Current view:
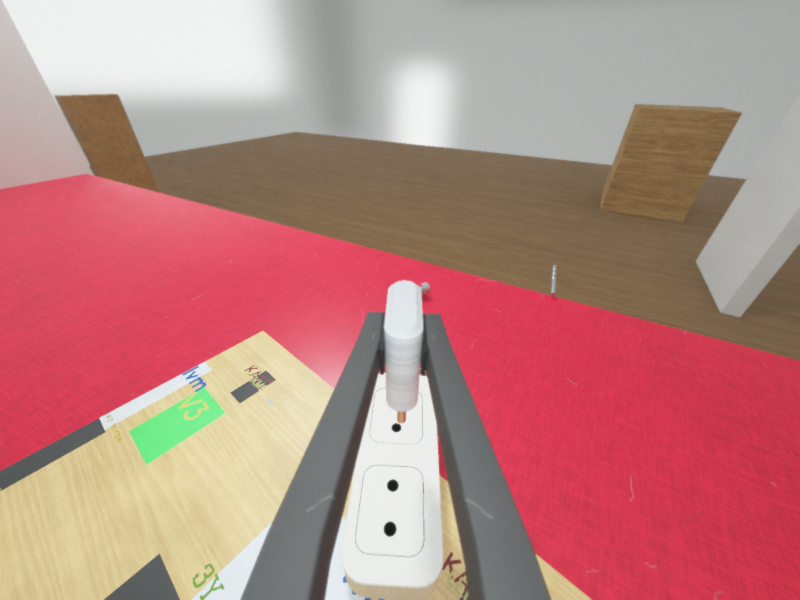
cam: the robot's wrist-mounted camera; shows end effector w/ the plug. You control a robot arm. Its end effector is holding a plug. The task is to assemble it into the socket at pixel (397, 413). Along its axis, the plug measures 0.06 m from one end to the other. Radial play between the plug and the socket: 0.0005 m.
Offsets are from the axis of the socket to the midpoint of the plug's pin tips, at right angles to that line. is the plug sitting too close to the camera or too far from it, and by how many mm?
too close to the camera, 23 mm

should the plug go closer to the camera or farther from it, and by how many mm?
farther from the camera, 23 mm

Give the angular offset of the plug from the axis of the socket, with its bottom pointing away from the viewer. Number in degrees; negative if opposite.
0

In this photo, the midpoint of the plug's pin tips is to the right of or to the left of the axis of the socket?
right

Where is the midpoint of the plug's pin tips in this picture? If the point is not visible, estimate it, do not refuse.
[401, 402]

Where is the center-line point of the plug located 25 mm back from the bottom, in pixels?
[402, 366]

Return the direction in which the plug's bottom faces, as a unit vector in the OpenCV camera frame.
[-0.01, 0.82, 0.58]

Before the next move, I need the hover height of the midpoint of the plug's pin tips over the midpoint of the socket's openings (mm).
41

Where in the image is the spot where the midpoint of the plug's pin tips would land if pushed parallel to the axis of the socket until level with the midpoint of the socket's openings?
[400, 449]
